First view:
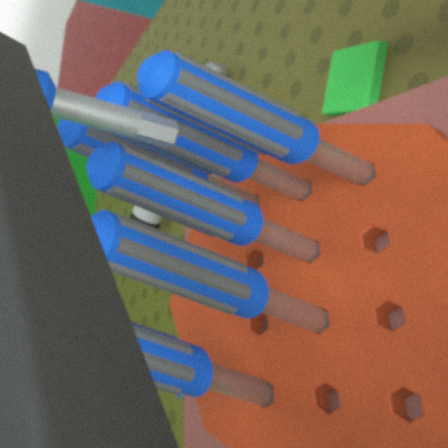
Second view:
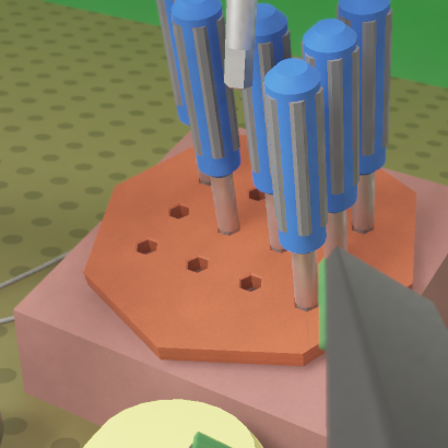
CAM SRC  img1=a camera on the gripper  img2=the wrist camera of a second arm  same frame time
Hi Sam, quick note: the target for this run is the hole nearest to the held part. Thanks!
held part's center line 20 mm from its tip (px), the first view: [98, 114]
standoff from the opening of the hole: 71.9 mm
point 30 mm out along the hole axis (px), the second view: [241, 209]

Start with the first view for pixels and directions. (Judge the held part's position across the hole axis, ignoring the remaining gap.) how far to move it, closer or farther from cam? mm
closer, 2.4 mm
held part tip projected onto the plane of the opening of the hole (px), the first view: [371, 224]
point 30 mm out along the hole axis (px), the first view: [295, 204]
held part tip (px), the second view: [238, 85]
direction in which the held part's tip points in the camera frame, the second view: [-0.08, 0.77, 0.63]
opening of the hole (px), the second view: [250, 282]
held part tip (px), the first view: [173, 134]
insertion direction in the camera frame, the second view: [0.06, 0.61, 0.79]

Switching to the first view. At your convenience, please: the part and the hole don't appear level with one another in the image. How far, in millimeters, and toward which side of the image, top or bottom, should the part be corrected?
Toward the bottom, 3.5 mm

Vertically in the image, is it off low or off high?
High

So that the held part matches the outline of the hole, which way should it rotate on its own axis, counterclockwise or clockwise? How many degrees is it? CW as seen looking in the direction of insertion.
23° clockwise

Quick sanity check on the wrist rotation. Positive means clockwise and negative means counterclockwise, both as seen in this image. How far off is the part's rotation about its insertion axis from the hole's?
-23°
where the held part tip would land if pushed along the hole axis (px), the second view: [262, 286]

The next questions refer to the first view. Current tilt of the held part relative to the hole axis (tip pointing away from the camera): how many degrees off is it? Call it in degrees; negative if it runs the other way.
-13

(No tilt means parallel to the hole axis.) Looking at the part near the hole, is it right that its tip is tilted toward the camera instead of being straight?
Yes
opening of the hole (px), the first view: [374, 239]
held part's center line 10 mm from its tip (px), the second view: [239, 45]

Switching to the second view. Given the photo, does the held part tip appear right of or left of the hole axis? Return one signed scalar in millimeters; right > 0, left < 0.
3.4

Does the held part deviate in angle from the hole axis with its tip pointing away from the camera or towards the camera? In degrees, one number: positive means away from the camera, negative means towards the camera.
-13

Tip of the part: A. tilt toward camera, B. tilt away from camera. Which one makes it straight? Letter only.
B

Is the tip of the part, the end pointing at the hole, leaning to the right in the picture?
No

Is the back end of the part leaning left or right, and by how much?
Right, 10°
